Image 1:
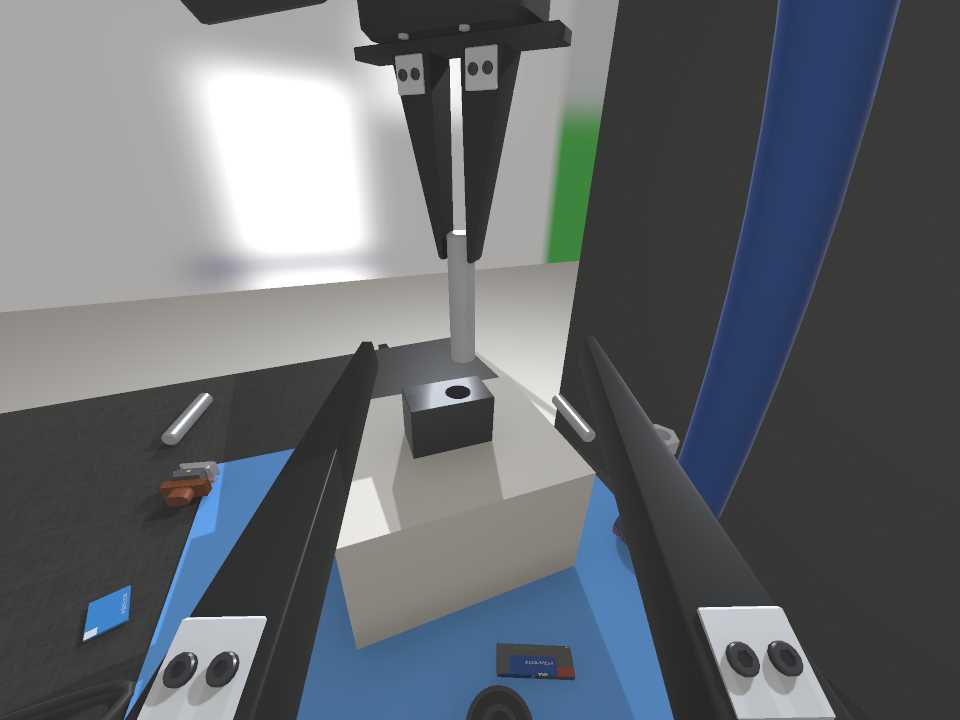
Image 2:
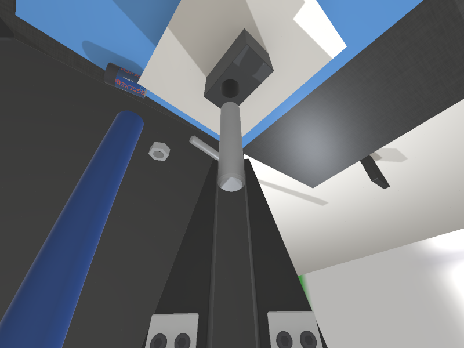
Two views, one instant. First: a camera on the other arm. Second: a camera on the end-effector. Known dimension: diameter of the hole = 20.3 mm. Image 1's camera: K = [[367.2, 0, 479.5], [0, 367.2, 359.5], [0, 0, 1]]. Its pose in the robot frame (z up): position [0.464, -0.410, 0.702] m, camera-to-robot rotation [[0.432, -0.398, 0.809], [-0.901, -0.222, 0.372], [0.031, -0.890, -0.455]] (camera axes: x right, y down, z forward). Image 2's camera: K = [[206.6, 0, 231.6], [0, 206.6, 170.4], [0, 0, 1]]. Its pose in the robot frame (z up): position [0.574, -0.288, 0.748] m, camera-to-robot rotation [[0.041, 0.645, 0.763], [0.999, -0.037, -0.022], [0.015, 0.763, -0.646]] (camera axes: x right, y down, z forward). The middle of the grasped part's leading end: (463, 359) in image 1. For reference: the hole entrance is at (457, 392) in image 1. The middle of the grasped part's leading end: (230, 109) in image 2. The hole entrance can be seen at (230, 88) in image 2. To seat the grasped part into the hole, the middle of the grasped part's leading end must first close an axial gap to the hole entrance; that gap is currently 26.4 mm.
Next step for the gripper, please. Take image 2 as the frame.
Tilt the grasped part's back end 3.1° further from the camera, pivoting on its tip. Move the grasped part 7 mm nearer to the camera. Then push it straight in.
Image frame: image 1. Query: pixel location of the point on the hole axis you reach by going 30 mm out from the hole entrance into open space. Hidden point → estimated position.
(458, 358)
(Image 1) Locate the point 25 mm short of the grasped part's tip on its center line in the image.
(462, 329)
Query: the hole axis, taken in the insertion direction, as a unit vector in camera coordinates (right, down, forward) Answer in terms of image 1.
[-0.03, 0.89, 0.46]
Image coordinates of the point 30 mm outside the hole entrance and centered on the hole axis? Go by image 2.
(230, 105)
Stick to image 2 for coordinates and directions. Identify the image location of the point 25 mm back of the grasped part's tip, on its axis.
(230, 124)
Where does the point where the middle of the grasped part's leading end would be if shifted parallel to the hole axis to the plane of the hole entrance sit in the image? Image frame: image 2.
(229, 95)
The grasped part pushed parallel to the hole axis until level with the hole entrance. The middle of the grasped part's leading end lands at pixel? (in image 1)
(462, 388)
